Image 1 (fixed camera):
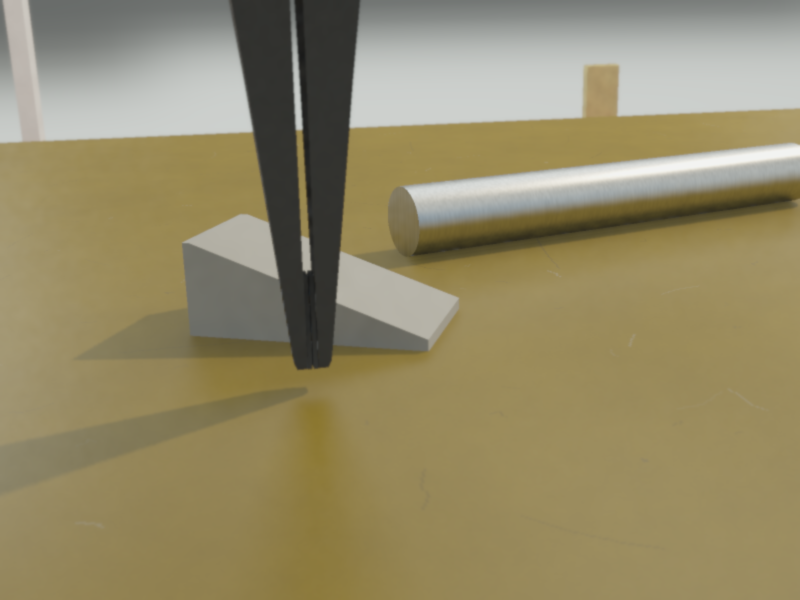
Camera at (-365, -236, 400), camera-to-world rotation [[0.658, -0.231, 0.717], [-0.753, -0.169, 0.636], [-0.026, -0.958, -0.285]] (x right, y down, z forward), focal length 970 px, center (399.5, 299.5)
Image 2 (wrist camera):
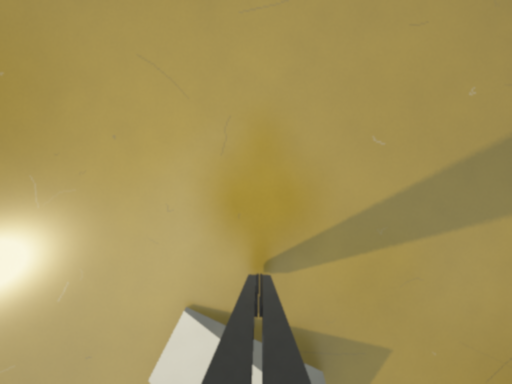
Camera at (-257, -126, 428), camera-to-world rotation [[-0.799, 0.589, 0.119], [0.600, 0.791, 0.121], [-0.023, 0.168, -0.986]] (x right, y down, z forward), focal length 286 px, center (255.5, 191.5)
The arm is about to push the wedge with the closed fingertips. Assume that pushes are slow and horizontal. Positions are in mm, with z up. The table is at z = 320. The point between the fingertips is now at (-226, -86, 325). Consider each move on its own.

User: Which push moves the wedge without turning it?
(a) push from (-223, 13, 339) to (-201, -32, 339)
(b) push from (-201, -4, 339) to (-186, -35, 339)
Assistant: (a)
